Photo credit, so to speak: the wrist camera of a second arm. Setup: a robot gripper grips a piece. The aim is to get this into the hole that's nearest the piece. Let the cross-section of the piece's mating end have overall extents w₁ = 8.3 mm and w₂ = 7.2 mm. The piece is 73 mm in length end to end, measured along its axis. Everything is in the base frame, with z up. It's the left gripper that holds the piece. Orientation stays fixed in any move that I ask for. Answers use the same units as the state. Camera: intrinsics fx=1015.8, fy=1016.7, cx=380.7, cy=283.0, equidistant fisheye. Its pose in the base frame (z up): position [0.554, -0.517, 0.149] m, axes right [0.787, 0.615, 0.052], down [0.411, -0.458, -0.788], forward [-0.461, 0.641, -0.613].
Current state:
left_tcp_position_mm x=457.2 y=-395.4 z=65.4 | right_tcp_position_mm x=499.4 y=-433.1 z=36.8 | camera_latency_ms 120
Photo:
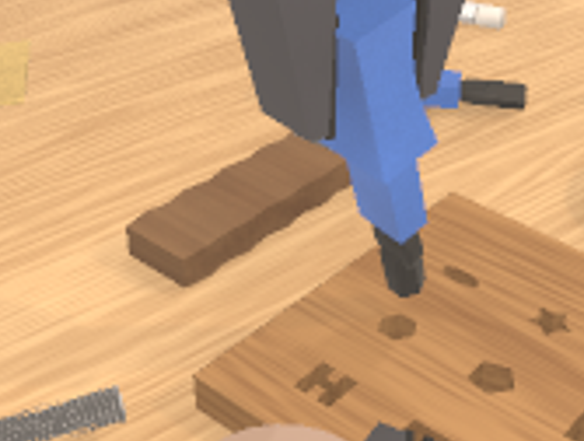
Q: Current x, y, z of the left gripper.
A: x=457.2 y=-395.4 z=65.4
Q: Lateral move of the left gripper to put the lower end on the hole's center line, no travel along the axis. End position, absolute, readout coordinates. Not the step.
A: x=459.4 y=-400.8 z=65.4
